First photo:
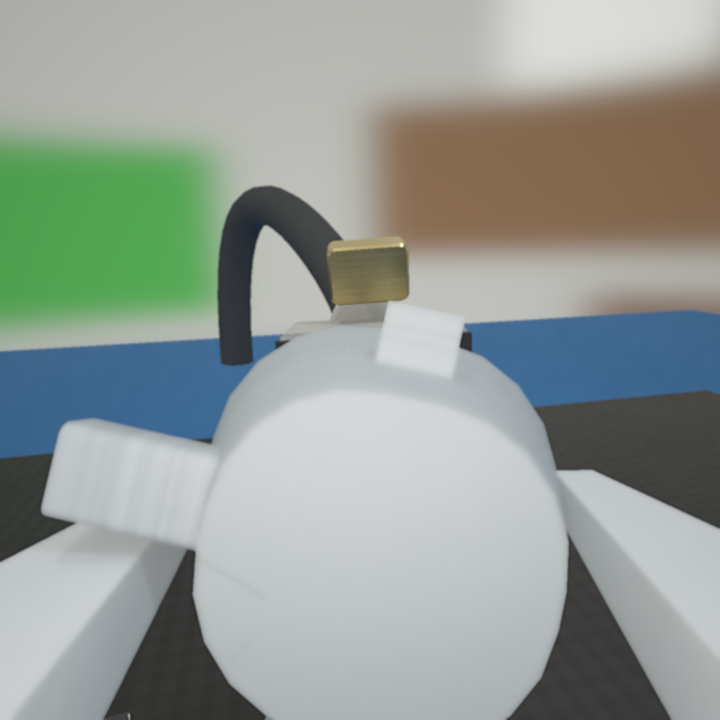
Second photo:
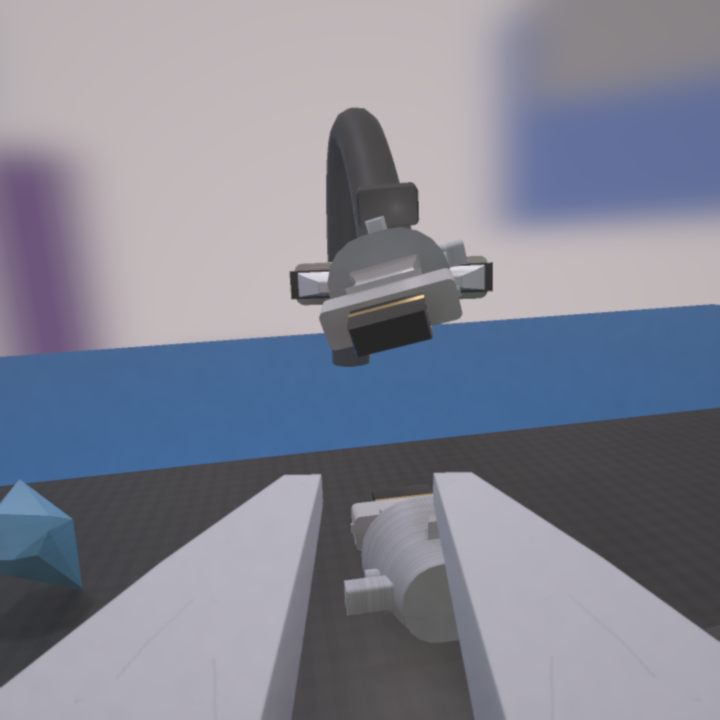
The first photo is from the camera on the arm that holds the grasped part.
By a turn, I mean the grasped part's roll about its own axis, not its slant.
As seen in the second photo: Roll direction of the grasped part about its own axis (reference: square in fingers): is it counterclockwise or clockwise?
counterclockwise

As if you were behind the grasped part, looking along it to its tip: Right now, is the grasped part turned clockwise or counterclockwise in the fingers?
clockwise
